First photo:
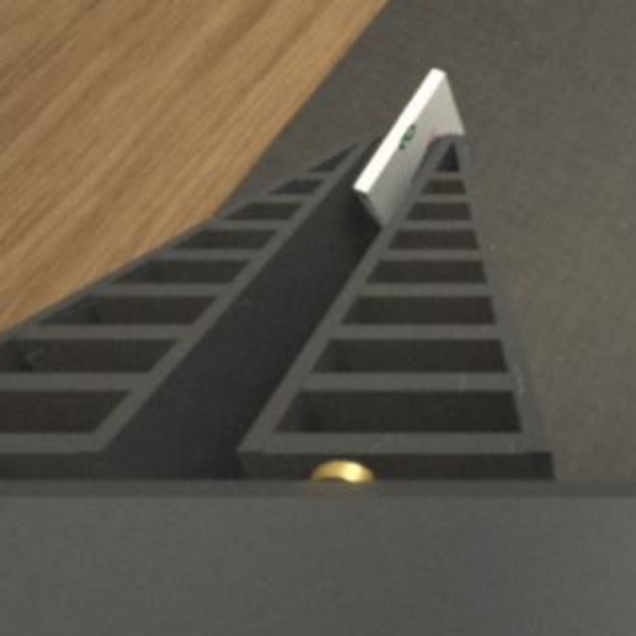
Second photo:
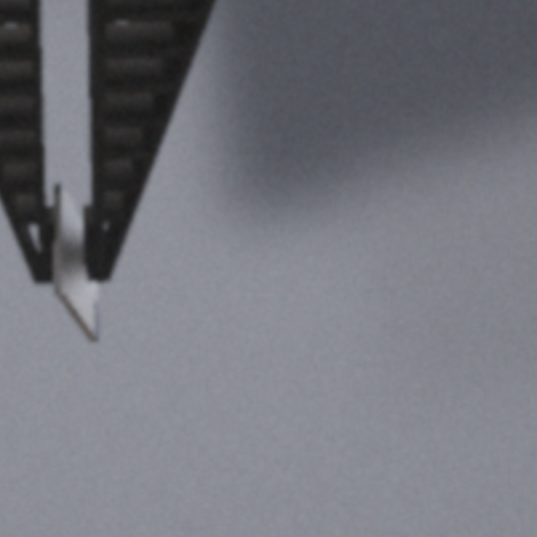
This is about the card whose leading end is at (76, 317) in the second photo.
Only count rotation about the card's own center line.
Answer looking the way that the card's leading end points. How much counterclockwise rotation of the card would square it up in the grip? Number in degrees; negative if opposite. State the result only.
22.3
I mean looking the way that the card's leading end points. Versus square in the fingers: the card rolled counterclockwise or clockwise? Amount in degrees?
22.3 degrees clockwise
